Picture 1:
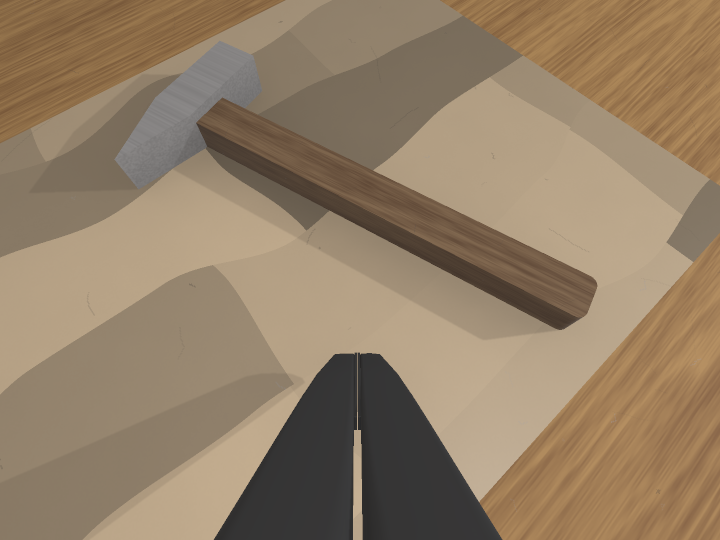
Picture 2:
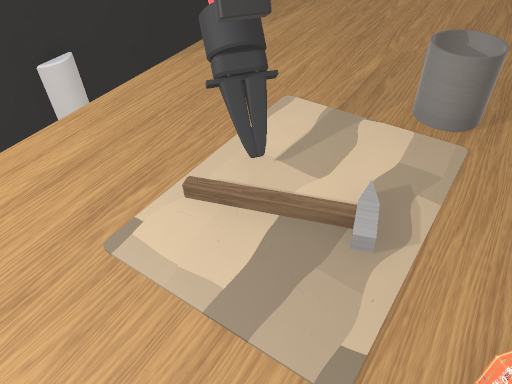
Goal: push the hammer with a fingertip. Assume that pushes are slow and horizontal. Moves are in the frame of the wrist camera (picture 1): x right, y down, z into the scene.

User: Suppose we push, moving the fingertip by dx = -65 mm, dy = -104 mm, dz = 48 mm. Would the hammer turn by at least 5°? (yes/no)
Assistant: yes
